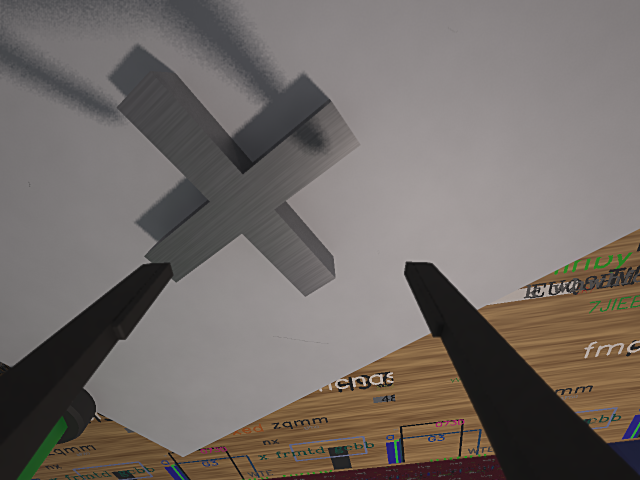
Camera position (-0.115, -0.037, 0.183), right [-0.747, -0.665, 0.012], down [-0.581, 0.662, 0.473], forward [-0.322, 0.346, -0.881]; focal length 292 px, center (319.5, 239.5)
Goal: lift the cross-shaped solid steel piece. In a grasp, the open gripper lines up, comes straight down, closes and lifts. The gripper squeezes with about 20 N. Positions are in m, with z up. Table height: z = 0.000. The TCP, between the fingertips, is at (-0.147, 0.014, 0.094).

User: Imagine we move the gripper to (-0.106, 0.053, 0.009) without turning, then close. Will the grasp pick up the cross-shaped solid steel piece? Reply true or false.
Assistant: false

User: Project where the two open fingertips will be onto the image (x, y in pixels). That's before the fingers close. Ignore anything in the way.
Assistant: (141, 194) and (276, 194)

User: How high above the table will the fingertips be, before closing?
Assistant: 0.009 m

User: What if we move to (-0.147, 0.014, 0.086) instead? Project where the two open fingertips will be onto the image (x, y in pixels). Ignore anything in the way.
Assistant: (181, 256) and (398, 255)

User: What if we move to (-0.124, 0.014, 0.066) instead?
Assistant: (152, 201) and (351, 201)

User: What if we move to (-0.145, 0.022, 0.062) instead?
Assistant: (190, 239) and (369, 239)

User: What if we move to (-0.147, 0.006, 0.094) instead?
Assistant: (183, 254) and (421, 253)

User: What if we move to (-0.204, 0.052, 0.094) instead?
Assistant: (243, 386) and (421, 384)

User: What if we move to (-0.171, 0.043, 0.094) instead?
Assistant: (189, 343) and (387, 341)

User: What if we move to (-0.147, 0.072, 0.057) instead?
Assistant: (149, 297) and (304, 296)

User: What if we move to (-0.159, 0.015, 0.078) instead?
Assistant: (214, 264) and (410, 263)
